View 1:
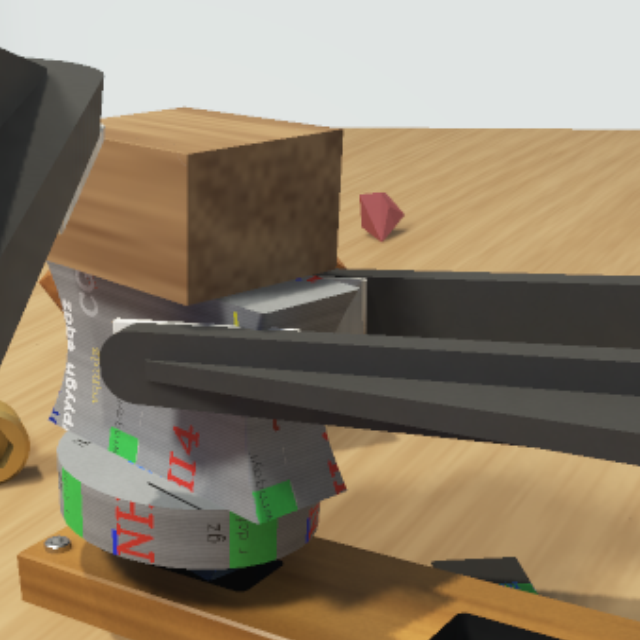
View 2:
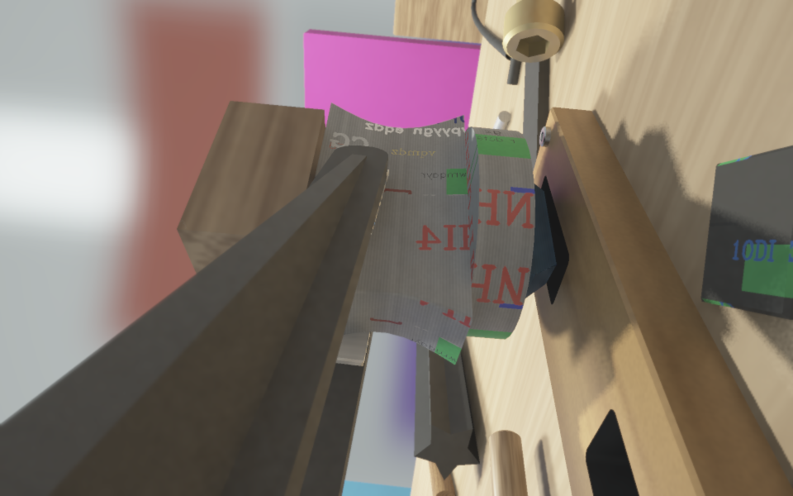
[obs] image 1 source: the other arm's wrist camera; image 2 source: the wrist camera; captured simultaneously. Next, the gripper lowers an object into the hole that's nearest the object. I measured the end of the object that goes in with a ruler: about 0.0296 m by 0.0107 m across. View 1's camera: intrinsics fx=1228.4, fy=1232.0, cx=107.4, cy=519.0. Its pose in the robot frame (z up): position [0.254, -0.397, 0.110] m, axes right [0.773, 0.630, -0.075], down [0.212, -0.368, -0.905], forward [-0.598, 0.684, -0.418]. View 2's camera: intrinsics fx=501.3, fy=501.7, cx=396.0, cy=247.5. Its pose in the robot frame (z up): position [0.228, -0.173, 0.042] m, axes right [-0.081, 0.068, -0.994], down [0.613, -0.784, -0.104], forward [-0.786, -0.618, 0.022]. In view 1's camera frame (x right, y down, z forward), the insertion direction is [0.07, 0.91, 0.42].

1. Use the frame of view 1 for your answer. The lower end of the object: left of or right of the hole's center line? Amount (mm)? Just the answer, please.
0.5 mm left
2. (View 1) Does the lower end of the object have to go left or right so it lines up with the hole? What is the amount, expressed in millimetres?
0.5 mm right
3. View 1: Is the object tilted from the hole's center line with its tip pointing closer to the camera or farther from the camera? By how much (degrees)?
0.9° farther
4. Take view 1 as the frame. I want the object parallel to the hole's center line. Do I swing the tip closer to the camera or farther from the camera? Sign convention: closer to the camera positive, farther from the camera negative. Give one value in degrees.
0.9
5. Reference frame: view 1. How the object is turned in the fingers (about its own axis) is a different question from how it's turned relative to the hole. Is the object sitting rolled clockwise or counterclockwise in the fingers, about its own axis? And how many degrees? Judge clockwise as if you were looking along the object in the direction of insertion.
24.6° clockwise
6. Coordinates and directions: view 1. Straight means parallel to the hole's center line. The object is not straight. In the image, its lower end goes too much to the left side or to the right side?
left
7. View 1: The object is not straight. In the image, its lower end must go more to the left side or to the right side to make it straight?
right
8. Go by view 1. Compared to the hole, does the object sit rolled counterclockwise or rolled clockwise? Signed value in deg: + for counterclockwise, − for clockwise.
-13.6
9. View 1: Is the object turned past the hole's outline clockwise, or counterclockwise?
clockwise
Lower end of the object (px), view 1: (186, 552)
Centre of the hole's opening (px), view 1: (189, 555)
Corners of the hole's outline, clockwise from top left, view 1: (96, 548), (143, 521), (287, 562), (243, 593)
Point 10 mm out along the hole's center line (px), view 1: (187, 504)
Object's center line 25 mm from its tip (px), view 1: (186, 422)
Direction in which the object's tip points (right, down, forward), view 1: [0.03, 0.90, 0.43]
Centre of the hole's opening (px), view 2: (548, 235)
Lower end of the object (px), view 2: (544, 236)
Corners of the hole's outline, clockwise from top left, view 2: (545, 172), (570, 258), (551, 308), (532, 218)
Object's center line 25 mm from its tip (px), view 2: (436, 226)
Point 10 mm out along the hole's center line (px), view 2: (504, 231)
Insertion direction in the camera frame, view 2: [0.99, 0.10, -0.02]
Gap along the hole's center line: 0.7 mm
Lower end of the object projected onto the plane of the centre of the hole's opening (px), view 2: (547, 236)
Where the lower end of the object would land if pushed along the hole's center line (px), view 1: (186, 556)
